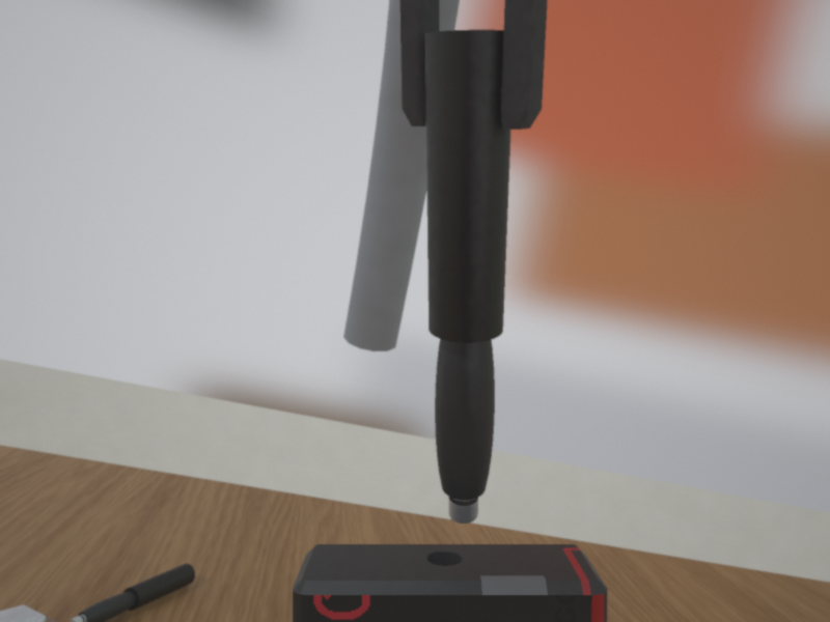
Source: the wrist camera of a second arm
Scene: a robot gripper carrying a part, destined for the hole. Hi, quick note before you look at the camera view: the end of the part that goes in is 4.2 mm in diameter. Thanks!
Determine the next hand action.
Tilt the part's tail end 18° away from the camera, pivoting on its leading end. Shift the part 3 mm left and 4 mm toward the camera. Then slide it straight in.
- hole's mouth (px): x=444, y=557
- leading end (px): x=463, y=514
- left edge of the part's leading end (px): x=448, y=514
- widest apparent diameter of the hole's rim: 35 px
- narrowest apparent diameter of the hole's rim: 14 px
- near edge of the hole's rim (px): x=444, y=565
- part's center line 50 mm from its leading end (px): x=468, y=158
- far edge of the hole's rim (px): x=444, y=550
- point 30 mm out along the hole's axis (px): x=445, y=341
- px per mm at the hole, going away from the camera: 3.0
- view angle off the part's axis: 53°
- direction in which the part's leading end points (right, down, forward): [0.01, 0.94, 0.34]
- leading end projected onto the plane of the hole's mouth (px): x=463, y=547
